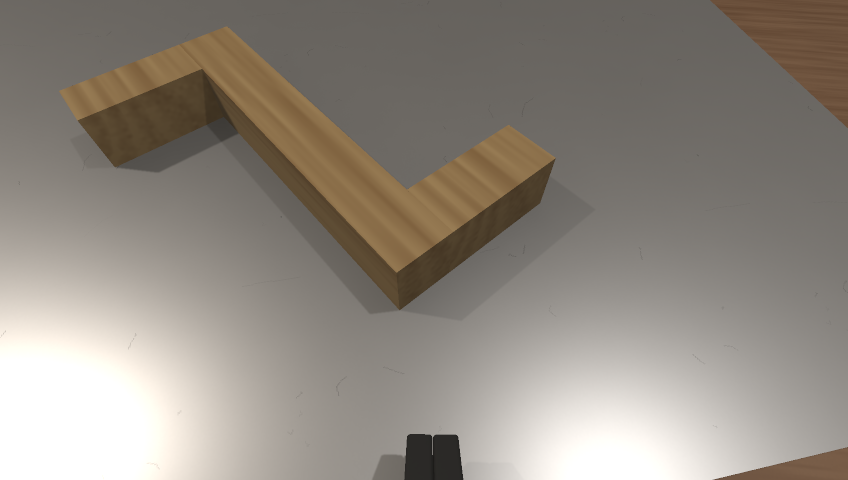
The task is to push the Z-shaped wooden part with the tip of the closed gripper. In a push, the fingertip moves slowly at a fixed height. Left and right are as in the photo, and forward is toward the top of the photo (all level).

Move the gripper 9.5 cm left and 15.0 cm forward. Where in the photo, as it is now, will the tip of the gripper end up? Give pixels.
(218, 101)

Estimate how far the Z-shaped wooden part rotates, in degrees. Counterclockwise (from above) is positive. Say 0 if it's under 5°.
0
